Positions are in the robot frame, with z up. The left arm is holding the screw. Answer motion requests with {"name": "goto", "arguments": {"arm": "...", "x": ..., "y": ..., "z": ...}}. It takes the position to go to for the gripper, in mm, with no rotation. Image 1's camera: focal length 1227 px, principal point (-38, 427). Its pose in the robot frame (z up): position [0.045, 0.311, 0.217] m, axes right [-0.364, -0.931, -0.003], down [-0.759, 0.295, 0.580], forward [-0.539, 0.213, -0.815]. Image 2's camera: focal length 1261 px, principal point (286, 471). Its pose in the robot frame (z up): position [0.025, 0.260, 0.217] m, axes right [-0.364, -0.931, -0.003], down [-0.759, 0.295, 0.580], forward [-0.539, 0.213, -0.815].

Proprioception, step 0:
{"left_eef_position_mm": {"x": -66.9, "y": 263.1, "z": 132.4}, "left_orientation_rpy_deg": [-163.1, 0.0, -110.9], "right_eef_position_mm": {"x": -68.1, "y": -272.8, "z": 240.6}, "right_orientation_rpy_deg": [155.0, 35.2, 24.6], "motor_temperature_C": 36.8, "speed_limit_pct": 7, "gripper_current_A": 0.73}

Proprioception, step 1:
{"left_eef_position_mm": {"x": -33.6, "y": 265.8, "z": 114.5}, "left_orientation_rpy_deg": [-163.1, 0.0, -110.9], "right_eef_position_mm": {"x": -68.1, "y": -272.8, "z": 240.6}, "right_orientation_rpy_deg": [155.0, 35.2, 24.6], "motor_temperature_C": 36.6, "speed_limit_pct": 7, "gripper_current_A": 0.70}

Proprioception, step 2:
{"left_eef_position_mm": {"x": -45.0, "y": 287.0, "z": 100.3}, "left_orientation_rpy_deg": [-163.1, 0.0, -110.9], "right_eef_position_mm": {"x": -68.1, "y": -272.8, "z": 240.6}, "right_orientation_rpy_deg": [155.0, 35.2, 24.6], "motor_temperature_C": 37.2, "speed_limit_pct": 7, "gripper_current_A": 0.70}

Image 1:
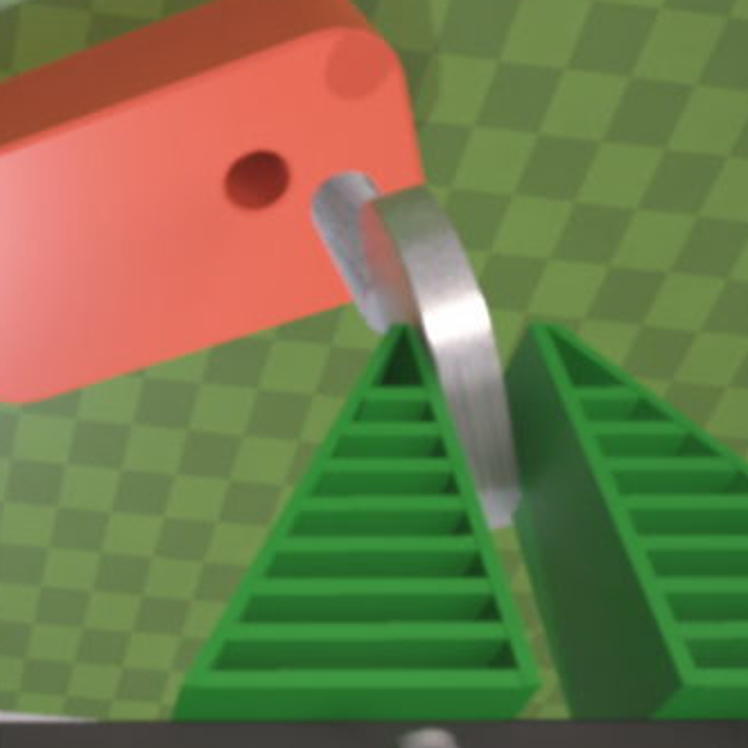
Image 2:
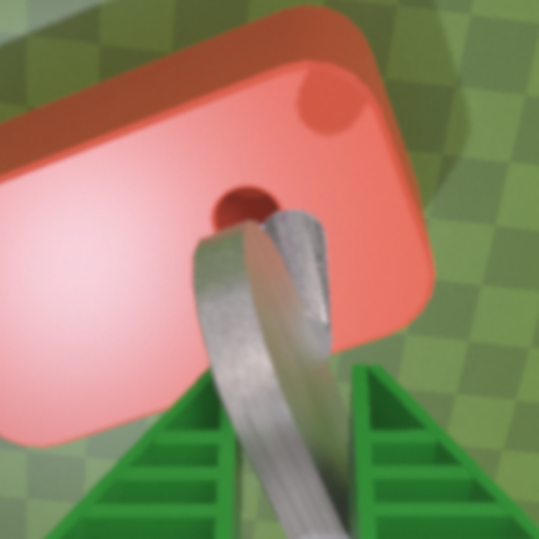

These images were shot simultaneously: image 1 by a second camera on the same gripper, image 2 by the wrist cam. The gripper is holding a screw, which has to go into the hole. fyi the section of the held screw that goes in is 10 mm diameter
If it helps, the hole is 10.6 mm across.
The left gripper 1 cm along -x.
{"name": "goto", "arguments": {"arm": "left", "x": -55.0, "y": 287.0, "z": 100.3}}

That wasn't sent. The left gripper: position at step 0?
{"x": -66.9, "y": 263.1, "z": 132.4}

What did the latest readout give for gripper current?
0.70 A
